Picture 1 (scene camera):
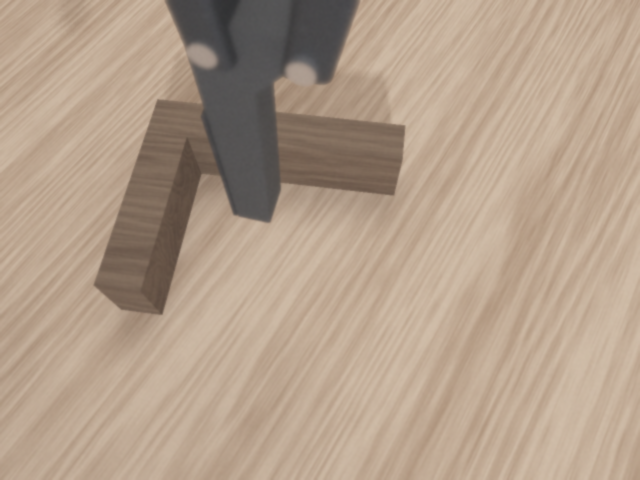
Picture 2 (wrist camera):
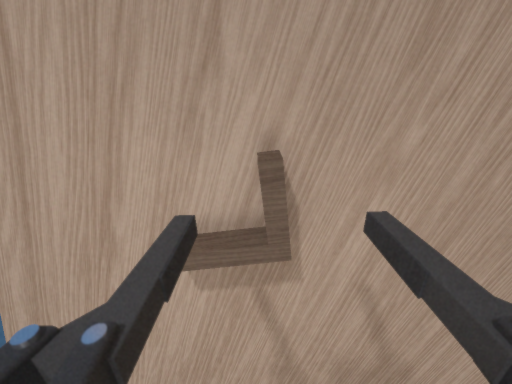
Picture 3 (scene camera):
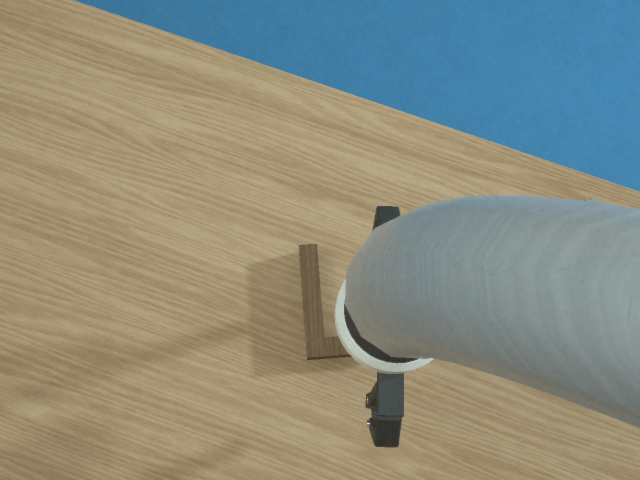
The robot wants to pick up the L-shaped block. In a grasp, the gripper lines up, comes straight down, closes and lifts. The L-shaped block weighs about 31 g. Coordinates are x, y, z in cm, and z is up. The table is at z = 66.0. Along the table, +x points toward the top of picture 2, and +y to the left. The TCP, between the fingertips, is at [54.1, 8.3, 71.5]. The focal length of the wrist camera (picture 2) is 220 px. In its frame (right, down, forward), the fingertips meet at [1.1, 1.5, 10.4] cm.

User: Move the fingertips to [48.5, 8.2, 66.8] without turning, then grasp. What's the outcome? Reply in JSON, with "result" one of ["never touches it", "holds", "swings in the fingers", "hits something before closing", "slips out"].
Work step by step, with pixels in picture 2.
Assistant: Open fingertips: [221, 256] and [324, 255]
Their height above the table: 0.8 cm
Way in: a finger hits the L-shaped block at [217, 267].
Answer: {"result": "hits something before closing"}

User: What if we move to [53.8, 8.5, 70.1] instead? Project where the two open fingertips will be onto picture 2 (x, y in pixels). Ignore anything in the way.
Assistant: [201, 216] and [348, 213]

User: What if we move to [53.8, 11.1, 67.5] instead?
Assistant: [169, 196] and [291, 194]
